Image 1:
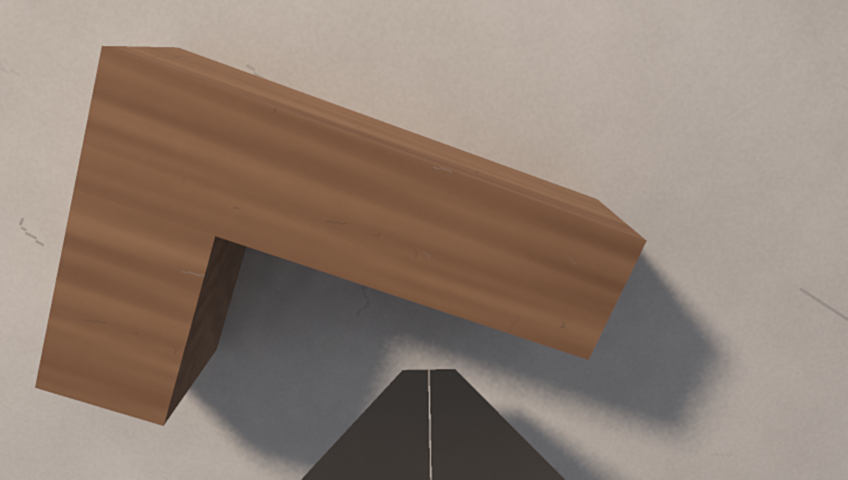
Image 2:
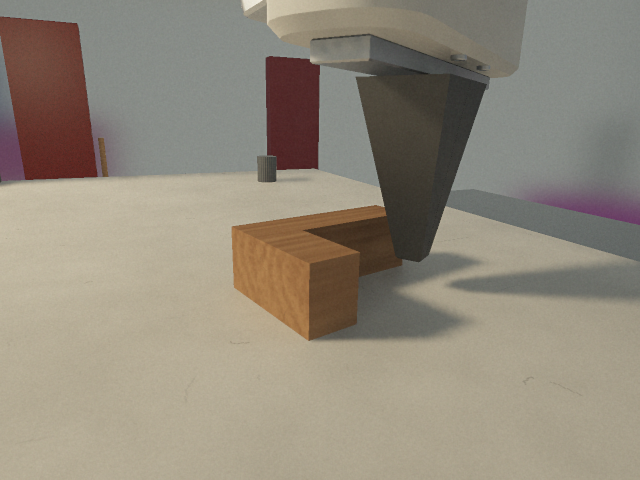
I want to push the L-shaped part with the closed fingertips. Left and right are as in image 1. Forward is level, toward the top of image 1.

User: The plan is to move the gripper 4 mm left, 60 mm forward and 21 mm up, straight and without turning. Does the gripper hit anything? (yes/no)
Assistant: yes
